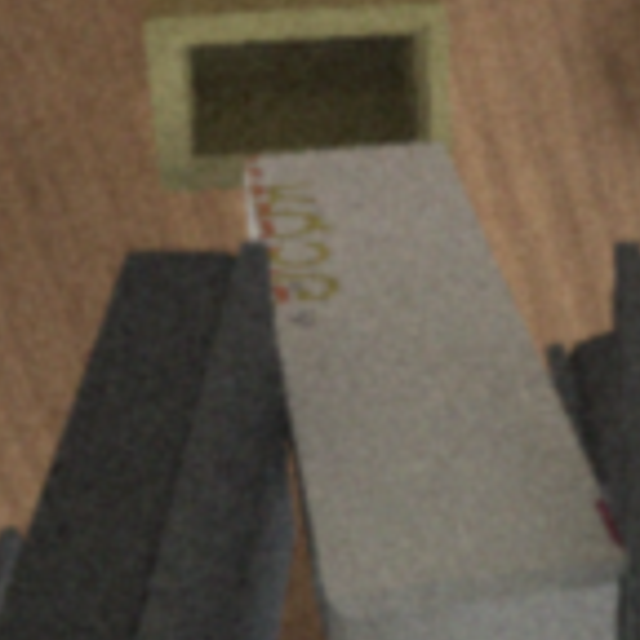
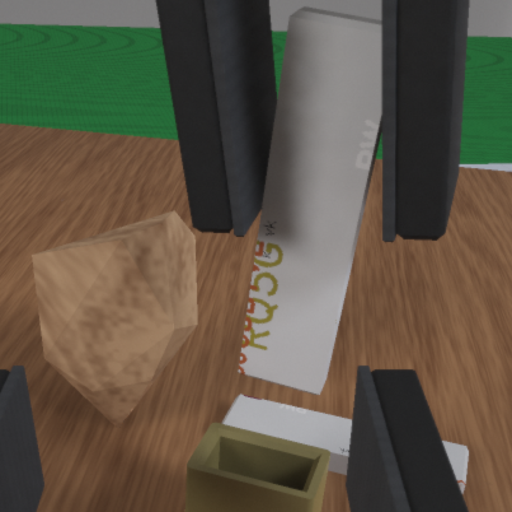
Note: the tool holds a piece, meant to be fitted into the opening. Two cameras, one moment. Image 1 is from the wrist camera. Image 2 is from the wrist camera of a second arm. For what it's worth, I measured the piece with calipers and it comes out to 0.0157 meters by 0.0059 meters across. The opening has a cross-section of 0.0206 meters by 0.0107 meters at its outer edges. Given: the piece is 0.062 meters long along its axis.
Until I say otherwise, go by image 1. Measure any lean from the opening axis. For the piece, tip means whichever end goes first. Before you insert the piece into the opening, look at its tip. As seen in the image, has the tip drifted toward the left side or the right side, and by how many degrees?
The left side, 3.3 degrees
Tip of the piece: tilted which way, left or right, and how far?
3.3° to the left
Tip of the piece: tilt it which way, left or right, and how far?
3.3° to the right
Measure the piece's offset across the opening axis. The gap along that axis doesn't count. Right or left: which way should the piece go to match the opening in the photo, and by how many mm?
Left, 2.6 mm
